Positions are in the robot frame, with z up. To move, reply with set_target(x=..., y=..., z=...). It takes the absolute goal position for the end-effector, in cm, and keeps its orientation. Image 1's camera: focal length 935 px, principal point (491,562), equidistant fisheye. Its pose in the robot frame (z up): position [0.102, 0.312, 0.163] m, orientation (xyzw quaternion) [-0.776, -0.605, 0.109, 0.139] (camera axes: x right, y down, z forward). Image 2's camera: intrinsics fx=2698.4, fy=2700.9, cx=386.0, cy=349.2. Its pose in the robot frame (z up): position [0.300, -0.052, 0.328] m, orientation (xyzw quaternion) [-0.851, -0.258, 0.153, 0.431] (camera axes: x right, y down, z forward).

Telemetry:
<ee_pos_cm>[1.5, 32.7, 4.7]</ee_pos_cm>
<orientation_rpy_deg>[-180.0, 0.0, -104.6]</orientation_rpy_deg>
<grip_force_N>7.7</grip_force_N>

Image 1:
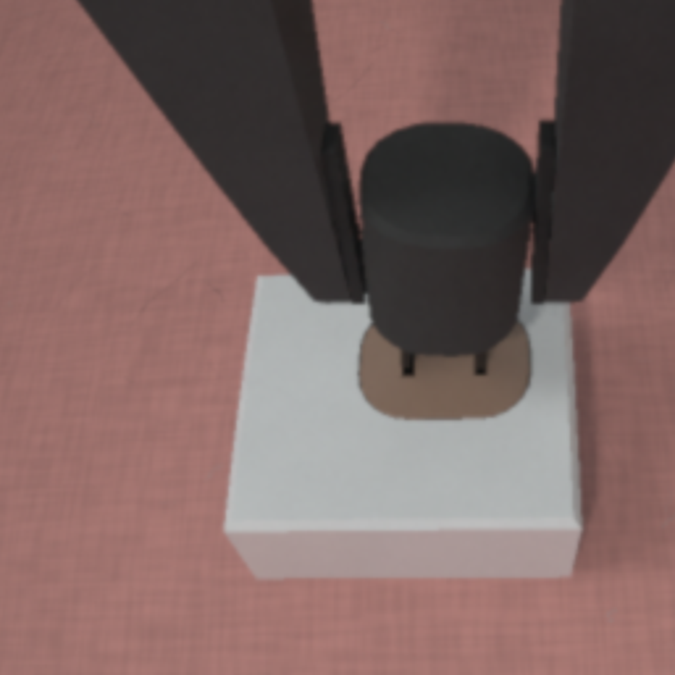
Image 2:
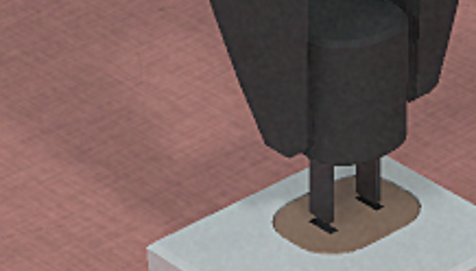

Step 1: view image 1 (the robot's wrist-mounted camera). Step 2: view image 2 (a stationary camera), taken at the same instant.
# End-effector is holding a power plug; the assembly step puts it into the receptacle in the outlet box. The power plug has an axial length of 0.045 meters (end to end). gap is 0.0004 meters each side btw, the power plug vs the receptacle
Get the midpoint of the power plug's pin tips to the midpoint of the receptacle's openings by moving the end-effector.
set_target(x=1.5, y=32.7, z=4.6)
